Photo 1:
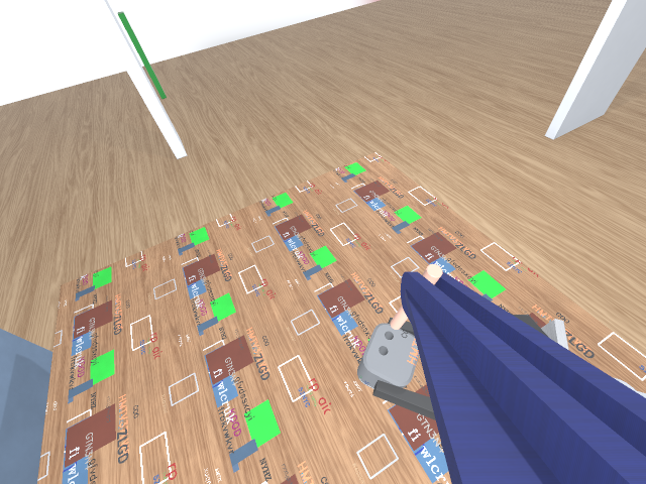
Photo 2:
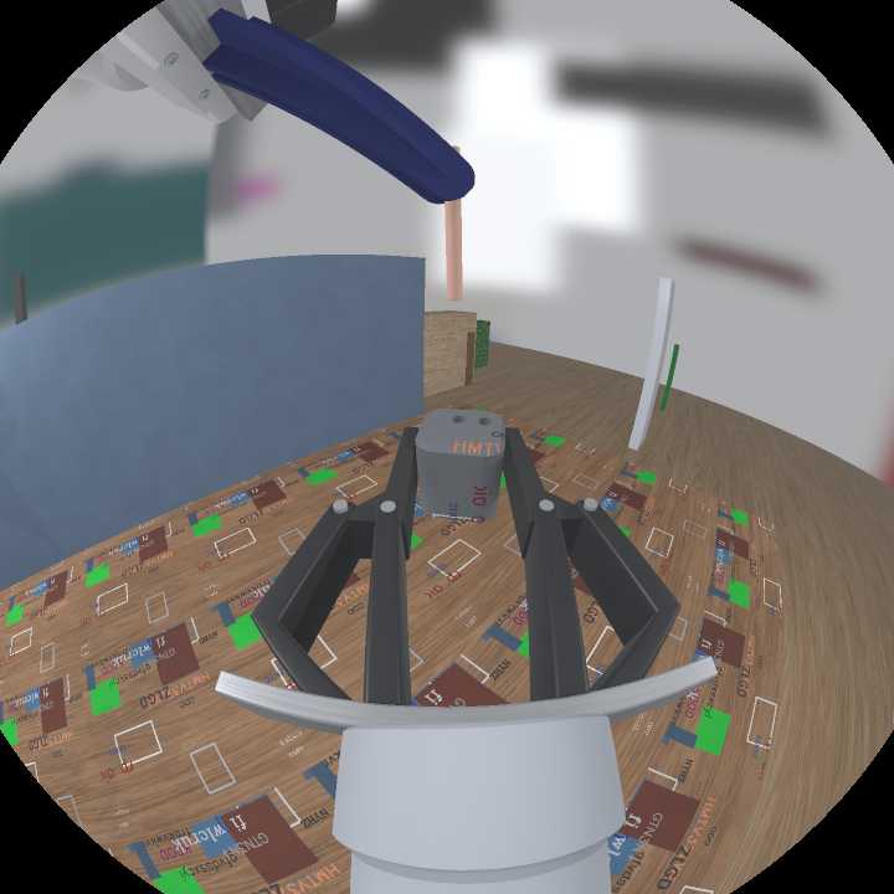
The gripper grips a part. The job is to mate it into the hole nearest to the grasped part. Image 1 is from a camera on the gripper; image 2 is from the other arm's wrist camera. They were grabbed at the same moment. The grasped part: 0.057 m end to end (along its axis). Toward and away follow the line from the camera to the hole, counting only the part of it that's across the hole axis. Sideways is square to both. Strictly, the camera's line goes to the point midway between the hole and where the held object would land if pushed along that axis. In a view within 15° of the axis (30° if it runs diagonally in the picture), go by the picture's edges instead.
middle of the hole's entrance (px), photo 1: [383, 350]
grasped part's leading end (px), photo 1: [395, 324]
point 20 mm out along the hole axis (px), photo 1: [389, 340]
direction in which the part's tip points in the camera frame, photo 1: [-0.04, 0.57, 0.82]
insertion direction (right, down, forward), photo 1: [-0.01, 0.59, 0.81]
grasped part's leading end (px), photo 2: [454, 299]
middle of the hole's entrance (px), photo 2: [459, 419]
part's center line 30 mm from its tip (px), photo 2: [453, 218]
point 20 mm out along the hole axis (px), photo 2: [459, 376]
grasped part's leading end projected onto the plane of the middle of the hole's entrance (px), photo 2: [454, 416]
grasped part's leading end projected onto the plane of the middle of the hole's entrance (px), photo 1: [379, 352]

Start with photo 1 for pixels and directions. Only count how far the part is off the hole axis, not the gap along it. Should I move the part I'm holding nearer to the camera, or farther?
I should move it farther.

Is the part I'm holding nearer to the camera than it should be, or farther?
It's nearer than it should be.

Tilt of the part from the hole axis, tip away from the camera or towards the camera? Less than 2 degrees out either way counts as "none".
none

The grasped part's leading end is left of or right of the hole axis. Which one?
left

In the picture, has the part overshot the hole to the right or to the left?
It has overshot to the left.

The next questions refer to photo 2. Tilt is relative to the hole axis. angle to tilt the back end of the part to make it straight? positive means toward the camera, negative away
-2°

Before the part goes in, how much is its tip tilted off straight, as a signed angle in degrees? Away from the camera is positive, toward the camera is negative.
+2°
